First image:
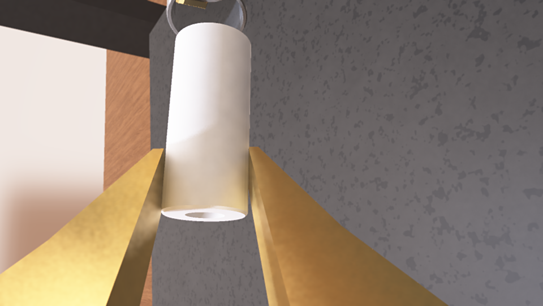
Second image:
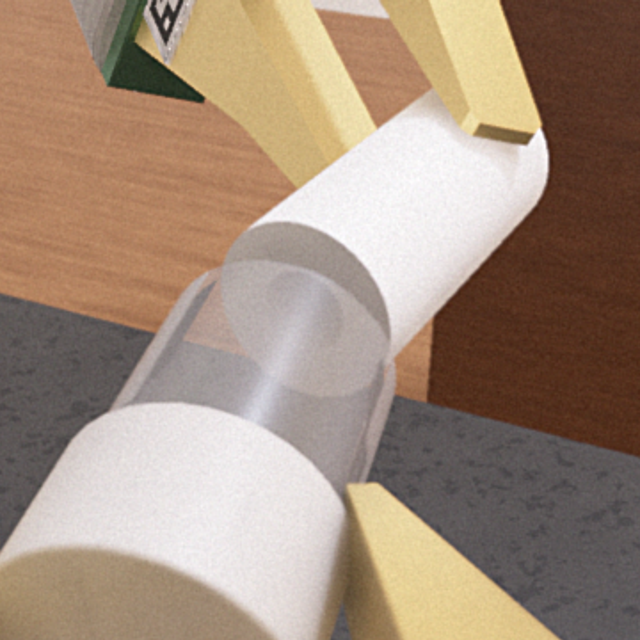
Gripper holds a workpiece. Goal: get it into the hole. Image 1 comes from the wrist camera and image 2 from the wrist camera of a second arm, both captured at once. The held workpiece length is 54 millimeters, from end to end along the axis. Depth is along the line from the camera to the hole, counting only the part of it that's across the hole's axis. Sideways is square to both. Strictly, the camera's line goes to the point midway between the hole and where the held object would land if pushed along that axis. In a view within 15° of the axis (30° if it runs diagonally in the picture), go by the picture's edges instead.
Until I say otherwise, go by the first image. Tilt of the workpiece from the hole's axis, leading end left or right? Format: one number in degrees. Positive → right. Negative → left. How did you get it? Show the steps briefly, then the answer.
Leading end at [214, 45]
50 mm back along its center line: [205, 201]
If it were straight, that would be at [217, 185]
The difference has a component of 11.9 px left
At about 3.82 px/mm, that's 11.9 / 3.82 = 3.1 mm
Its rear end leans asin(3.1 / 50) = 4° that way, so its leading end points right
Answer: 4
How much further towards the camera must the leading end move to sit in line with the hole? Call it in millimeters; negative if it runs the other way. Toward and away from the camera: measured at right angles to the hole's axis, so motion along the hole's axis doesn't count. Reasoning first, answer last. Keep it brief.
The first image: leading end at [214, 45], hole at [207, 17]
The second image: leading end at [303, 312], hole at [280, 362]
Let g be the gap along the axis, d the offset away from the first image's camera, and s the offset to the right in the first image
s ≈ 1.9 mm
In the first image it looks 8.3 mm out along the axis: 0.63 g + 0.78 d - 0.01 s = 8.3
In the second image it looks 0.0 mm across the axis (right is positive): 1.0 d - 0.06 s = 0.0
Solving: g = 13.1 mm, d = 0.1 mm
Answer: 0.1
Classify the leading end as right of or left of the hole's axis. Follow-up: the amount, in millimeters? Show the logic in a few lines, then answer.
Leading end at [214, 45], hole at [207, 17]
Gap along the axis ≈ 13.2 mm
Pushed straight in, it lands at [213, 18]
Its miss has a component of 5.8 px right
Scale that way ≈ 3.02 px/mm
Offset = 5.8 / 3.02 = 1.9 mm
Answer: 1.9 mm right
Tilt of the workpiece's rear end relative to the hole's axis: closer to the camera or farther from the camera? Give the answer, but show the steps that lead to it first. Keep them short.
If it were straight, the workpiece would be seen about 43° from end-on
It's seen about 57° from end-on
Its rear end leans 57 - 43 = 14° farther from the camera, so its leading end points closer to the camera
Answer: farther
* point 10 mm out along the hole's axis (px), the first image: [207, 38]
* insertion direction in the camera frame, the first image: [-0.09, -0.84, 0.53]
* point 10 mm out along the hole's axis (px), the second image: [302, 314]
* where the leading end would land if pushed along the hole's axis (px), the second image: [274, 374]
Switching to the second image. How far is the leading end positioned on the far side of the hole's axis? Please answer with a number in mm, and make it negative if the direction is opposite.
1.9
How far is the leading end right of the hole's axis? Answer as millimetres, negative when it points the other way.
0.0
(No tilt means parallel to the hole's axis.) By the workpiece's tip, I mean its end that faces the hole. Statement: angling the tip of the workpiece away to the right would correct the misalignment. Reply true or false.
true
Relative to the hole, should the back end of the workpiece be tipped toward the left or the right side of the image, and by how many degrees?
Toward the left side, 15 degrees
